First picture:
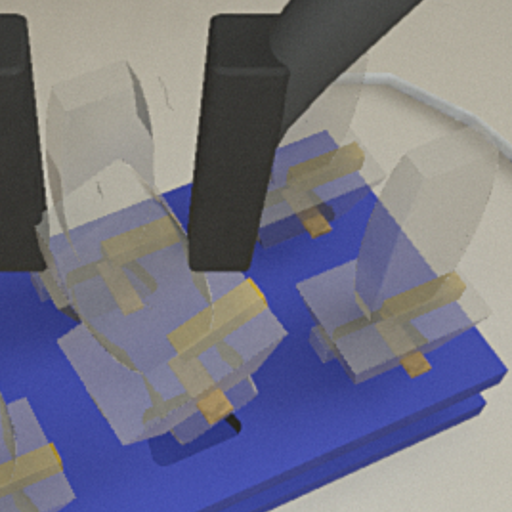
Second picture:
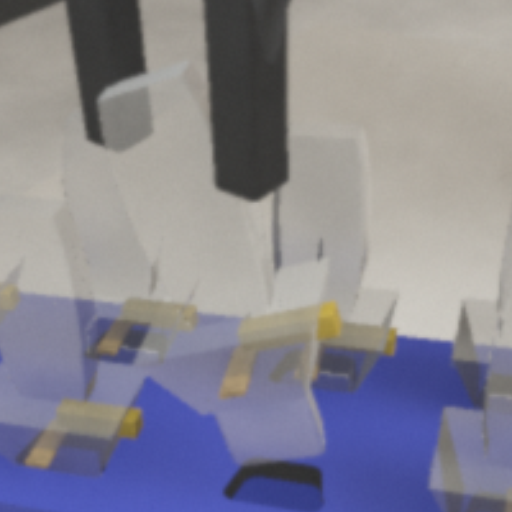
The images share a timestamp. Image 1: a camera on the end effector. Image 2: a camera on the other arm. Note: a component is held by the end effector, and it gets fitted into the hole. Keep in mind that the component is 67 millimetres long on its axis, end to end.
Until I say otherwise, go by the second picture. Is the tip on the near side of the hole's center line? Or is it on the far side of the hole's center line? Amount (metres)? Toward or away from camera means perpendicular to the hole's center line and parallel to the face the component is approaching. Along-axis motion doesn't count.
near side, 0.0031 m
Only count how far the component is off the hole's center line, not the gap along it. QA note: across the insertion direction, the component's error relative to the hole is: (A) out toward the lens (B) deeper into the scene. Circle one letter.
A
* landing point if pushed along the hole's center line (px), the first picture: [201, 431]
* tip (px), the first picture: [205, 399]
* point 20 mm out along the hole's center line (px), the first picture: [192, 370]
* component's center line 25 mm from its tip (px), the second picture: [238, 326]
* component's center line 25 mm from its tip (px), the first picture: [172, 344]
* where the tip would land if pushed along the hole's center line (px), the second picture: [283, 494]
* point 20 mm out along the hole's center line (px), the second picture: [277, 399]
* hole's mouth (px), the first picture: [187, 423]
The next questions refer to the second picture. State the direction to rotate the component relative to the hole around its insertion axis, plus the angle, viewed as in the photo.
clockwise, 4°
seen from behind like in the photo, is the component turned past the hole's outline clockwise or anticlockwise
anticlockwise
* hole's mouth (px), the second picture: [277, 483]
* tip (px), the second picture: [283, 442]
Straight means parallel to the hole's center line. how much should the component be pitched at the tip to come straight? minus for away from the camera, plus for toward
-4°
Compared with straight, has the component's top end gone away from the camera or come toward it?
Away
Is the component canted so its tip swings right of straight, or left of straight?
Right
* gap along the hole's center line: 0.0128 m
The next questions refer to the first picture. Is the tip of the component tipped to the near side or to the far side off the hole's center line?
far side
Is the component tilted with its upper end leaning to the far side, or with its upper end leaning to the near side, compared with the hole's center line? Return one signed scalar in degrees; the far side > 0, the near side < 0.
-10
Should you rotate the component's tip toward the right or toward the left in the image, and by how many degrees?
Toward the left, 15°
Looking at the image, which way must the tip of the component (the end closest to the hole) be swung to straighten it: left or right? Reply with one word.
left
